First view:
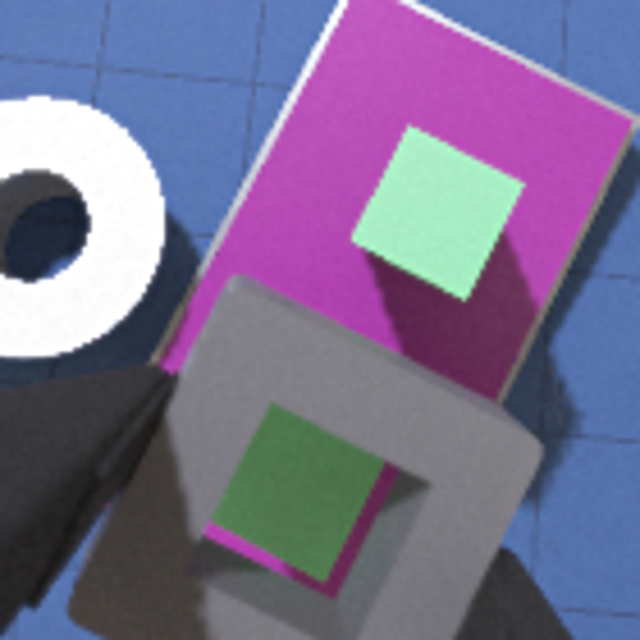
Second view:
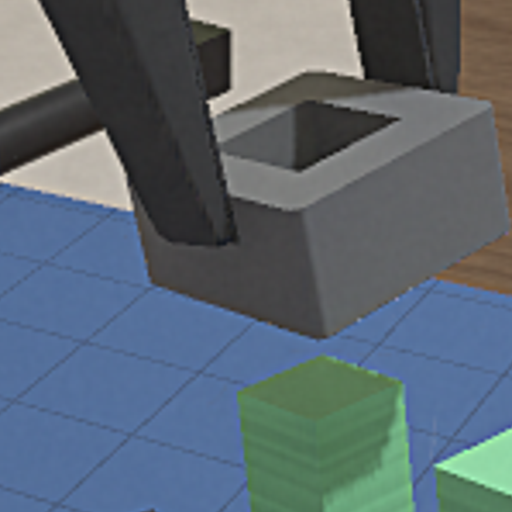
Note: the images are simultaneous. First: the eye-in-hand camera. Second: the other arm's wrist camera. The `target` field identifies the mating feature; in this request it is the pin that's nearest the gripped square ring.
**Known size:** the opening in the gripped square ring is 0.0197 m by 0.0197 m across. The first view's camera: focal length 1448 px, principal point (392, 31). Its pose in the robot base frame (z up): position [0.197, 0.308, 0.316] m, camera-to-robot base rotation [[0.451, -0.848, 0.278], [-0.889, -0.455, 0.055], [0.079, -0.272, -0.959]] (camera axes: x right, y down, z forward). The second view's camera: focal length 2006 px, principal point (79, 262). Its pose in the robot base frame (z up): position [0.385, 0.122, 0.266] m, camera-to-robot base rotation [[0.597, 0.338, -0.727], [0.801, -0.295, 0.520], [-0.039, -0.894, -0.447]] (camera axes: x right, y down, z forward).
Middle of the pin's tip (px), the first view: (296, 490)
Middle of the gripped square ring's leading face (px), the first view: (300, 487)
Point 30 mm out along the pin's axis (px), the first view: (280, 538)
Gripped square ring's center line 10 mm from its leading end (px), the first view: (305, 507)
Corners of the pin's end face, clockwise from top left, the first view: (268, 399), (385, 460), (324, 582), (207, 519)
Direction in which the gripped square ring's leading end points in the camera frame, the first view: [-0.11, 0.09, 0.99]
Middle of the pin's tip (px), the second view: (318, 386)
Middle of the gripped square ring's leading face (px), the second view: (327, 256)
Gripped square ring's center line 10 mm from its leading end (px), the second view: (315, 194)
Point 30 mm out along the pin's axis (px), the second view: (299, 196)
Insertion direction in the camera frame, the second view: [0.13, 0.94, 0.33]
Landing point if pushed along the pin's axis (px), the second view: (340, 392)
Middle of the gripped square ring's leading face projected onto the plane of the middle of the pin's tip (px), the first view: (309, 459)
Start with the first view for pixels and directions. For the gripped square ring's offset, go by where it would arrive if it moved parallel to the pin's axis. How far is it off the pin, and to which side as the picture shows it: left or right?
1.7 mm to the right
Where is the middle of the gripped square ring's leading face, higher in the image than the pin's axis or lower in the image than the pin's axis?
Higher
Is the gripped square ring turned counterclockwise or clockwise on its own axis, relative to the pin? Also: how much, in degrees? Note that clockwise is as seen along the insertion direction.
0°
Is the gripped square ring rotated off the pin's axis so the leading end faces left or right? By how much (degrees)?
6° left
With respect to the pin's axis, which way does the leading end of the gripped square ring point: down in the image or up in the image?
Up
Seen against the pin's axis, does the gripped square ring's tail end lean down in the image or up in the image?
Down
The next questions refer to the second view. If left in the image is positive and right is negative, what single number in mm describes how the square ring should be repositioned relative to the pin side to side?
+3.1 mm
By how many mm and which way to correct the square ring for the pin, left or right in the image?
3.1 mm left
